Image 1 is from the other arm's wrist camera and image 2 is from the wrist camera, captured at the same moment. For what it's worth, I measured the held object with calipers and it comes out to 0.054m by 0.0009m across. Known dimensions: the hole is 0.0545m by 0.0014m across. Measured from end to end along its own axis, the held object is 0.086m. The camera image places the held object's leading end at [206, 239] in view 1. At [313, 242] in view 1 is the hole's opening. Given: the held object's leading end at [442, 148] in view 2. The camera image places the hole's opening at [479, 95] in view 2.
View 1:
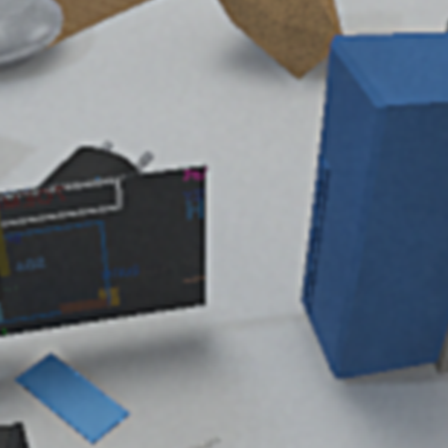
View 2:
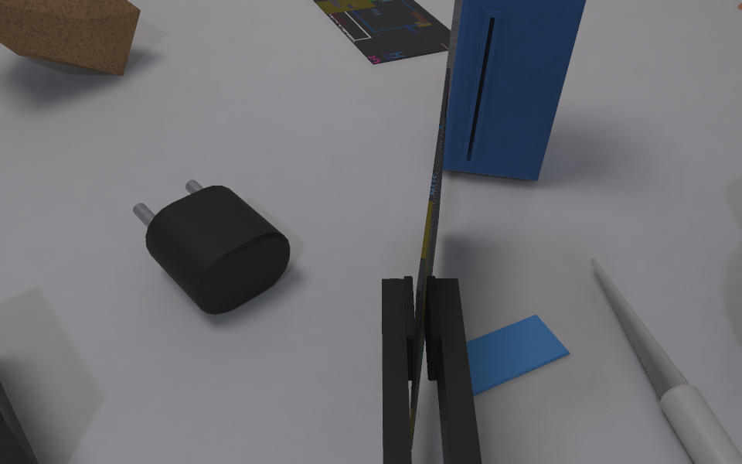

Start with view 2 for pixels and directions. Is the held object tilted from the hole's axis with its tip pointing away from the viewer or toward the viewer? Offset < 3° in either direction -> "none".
none
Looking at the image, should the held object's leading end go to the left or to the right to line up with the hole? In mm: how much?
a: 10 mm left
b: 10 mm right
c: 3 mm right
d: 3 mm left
b
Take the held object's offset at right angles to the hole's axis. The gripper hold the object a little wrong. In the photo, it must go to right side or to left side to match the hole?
Right side
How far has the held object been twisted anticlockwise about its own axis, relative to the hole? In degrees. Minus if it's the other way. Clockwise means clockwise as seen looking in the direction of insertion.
+3
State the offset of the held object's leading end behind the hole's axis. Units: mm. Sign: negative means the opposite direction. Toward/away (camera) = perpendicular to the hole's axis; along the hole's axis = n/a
+2
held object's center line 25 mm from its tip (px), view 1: [125, 250]
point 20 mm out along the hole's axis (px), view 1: [250, 250]
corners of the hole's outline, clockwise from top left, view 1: [321, 170], [323, 173], [306, 305], [305, 301]
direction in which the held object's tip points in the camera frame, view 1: [0.97, -0.16, 0.17]
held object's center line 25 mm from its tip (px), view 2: [436, 199]
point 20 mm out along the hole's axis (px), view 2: [477, 127]
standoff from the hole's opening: 31 mm
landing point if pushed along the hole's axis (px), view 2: [449, 97]
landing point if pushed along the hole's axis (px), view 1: [303, 226]
